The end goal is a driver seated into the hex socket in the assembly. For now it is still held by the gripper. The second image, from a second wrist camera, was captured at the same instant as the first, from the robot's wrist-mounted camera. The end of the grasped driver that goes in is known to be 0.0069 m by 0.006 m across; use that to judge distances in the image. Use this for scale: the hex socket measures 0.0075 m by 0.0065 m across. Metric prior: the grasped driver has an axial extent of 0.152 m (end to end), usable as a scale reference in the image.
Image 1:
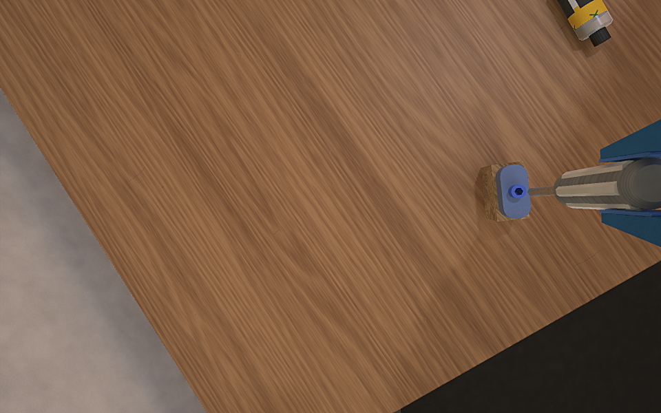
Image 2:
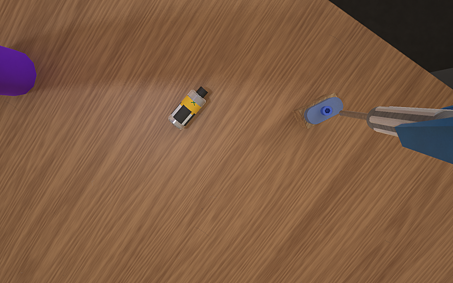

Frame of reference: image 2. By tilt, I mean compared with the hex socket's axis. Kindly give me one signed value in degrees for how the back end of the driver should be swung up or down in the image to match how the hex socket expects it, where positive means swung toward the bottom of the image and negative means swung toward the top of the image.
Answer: -3°
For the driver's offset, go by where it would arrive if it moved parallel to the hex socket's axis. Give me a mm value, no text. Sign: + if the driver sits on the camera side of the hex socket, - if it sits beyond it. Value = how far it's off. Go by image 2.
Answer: -1
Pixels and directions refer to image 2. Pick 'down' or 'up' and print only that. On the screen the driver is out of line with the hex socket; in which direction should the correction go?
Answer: up
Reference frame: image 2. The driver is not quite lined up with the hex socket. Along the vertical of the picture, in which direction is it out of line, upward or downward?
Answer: Downward
